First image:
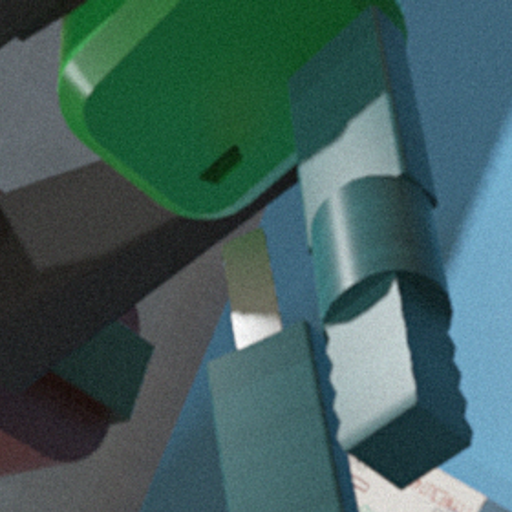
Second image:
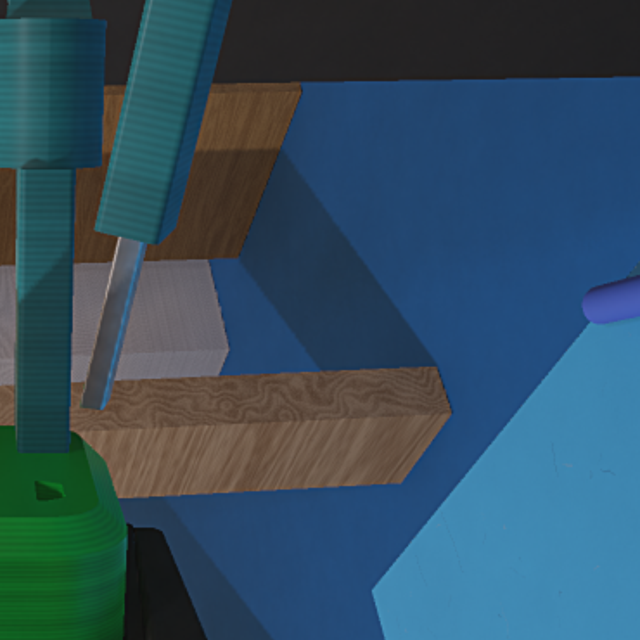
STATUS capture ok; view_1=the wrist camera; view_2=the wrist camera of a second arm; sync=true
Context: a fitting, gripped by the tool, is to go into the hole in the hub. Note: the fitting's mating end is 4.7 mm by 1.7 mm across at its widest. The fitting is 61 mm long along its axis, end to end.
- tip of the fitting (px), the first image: (245, 240)
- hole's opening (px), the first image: (223, 167)
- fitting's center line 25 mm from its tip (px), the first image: (285, 464)
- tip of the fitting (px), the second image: (95, 402)
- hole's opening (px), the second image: (49, 490)
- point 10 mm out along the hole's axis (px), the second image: (51, 363)
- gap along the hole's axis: 0.007 m
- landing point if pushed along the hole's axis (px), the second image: (92, 493)
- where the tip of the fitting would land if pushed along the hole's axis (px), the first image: (242, 192)
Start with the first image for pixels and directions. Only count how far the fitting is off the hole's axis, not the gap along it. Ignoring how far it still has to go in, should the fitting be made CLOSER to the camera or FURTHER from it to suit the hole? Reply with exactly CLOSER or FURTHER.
CLOSER
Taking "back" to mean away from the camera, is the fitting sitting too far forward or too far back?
too far back
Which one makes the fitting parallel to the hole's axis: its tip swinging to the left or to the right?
right
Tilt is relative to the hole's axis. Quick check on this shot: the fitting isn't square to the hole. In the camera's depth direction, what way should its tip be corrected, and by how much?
Away from the camera, 11°
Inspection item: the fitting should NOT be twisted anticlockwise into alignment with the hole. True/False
False
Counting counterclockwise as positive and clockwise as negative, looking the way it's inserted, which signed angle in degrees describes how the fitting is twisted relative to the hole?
-15°
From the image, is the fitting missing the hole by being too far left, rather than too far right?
No
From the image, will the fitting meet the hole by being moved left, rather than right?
Yes
